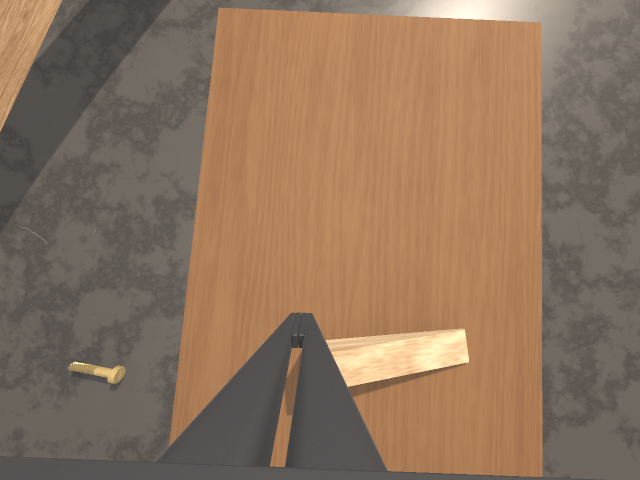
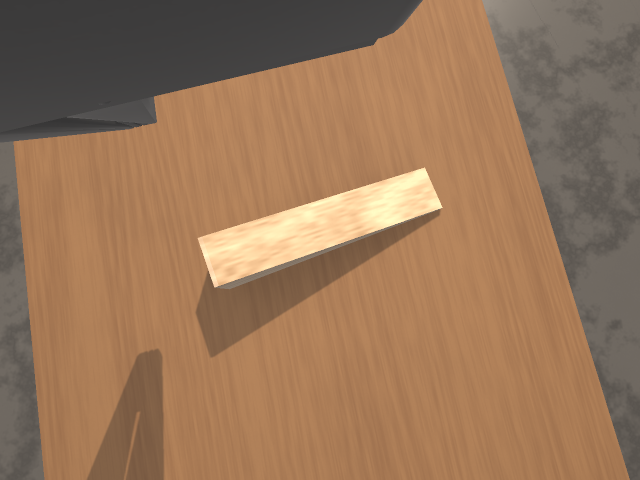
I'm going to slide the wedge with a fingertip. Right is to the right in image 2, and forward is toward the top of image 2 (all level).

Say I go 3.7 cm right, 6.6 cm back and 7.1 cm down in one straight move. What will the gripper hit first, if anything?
The wedge
